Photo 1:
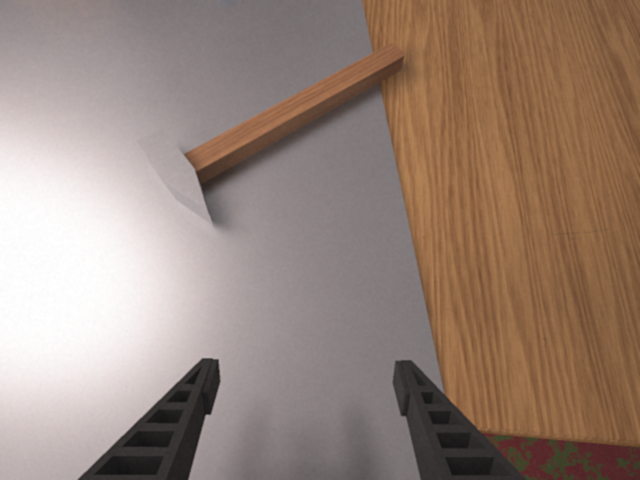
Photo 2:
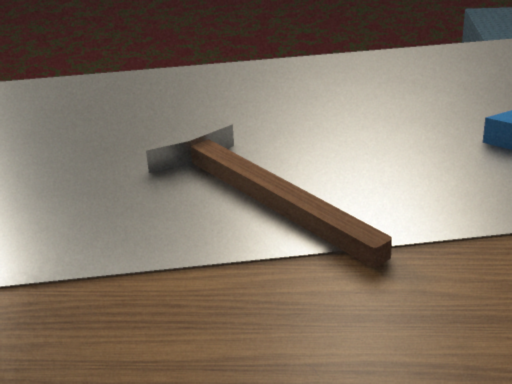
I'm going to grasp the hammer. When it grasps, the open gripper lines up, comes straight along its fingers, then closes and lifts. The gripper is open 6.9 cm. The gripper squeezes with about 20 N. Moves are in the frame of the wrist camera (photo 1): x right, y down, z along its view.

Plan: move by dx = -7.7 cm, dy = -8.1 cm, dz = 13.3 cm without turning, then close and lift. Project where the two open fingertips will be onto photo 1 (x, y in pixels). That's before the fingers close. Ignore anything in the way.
(157, 198) and (253, 200)

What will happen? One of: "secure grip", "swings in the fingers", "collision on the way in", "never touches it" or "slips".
secure grip

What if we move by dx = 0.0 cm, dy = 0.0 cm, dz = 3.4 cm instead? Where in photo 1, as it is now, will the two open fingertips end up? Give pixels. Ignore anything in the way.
(237, 347) and (381, 348)

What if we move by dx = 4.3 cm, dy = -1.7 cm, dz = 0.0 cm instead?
(329, 327) and (502, 329)
